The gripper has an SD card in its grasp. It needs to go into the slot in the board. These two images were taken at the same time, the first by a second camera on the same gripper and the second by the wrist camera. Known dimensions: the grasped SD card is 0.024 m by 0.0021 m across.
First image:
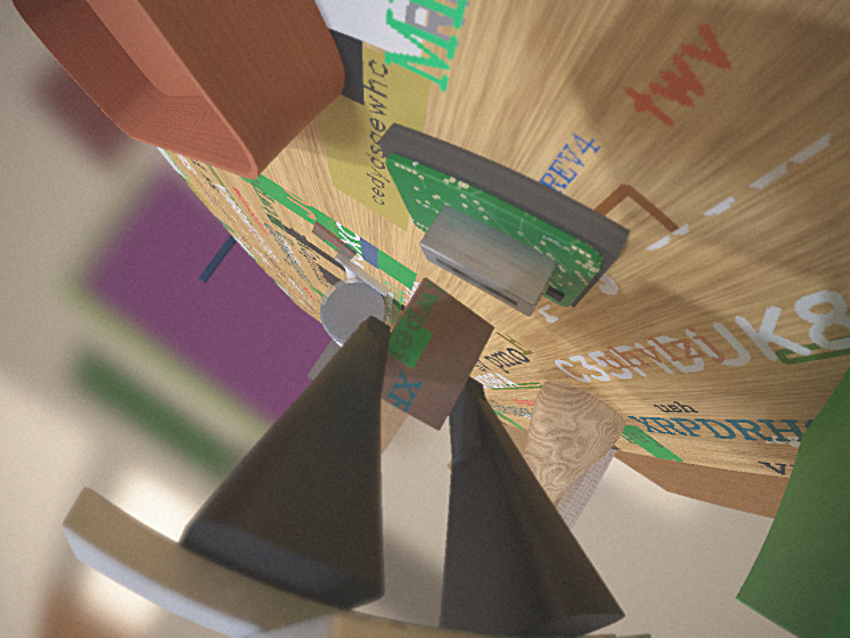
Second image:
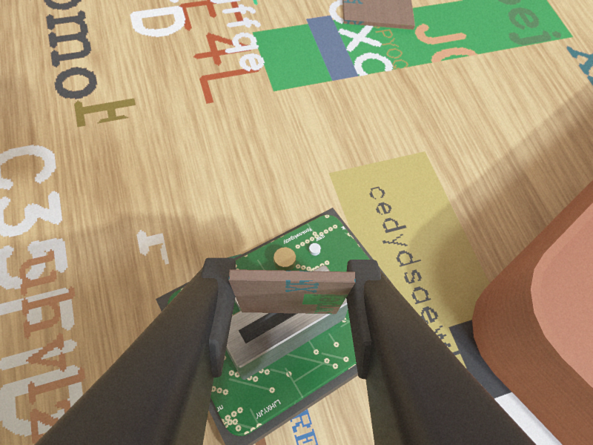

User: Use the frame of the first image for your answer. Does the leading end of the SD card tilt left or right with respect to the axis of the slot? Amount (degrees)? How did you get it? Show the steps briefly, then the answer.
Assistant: Leading end at (460, 303)
30 mm back along its center line: (404, 403)
If it were straight, that would be at (400, 399)
The difference has a component of 4.9 px right
At about 3.89 px/mm, that's 4.9 / 3.89 = 1.3 mm
Its back end leans asin(1.3 / 30) = 2° that way, so its leading end points left
Answer: left, 2 degrees
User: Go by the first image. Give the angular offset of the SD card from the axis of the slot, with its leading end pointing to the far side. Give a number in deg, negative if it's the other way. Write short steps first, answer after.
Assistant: If it were straight, the SD card would be seen about 81° from end-on
It's seen about 72° from end-on
Its back end leans 81 - 72 = 9° to the near side, so its leading end points to the far side
Answer: 9
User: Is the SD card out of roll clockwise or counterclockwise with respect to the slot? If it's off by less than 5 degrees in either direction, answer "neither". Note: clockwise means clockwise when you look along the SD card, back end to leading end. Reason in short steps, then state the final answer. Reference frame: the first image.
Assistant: Across its leading end, its midline runs from (424, 277) to (493, 327)
Matched to the slot, that would run from (421, 284) to (501, 322)
So it's rolled about 32° clockwise
Answer: clockwise
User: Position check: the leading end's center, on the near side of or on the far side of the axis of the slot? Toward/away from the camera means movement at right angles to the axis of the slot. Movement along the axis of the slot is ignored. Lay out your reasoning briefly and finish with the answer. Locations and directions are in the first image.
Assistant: The first image: leading end at (460, 303), slot at (475, 281)
The second image: leading end at (289, 309), slot at (284, 312)
Let g be the gap along the axis, d the offset away from the first image's camera, and s the offset to the right in the first image
s ≈ -0.5 mm
In the first image it looks 7.1 mm out along the axis: 0.97 g + 0.23 d = 7.1
In the second image it looks 0.8 mm out along the axis: 0.35 g + 0.89 d - 0.3 s = 0.8
Solving: g = 7.9 mm, d = -2.4 mm
Answer: near side
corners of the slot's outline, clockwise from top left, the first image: (434, 256), (517, 302), (516, 306), (437, 262)
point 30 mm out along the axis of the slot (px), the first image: (418, 375)
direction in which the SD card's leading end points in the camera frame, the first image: [0.49, -0.84, 0.24]
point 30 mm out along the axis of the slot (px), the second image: (283, 262)
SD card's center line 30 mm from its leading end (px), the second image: (292, 278)
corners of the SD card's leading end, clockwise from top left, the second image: (242, 304), (335, 306), (336, 314), (241, 312)
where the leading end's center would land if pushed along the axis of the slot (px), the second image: (289, 319)
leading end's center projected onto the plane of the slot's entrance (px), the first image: (475, 278)
